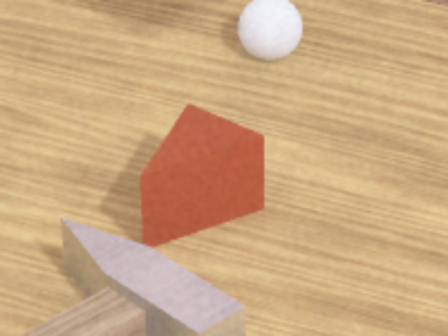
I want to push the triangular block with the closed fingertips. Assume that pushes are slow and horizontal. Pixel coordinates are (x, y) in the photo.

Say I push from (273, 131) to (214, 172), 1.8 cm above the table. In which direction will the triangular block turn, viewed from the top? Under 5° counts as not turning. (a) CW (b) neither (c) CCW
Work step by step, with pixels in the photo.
In the photo, it goes mostly left.
The center of mass is at (198, 174). Projected to the push's height, it's at (198, 181).
The push's line passes through the center of mass.
Pushing left, through the center of mass, slides it with almost no turn.
Answer: b
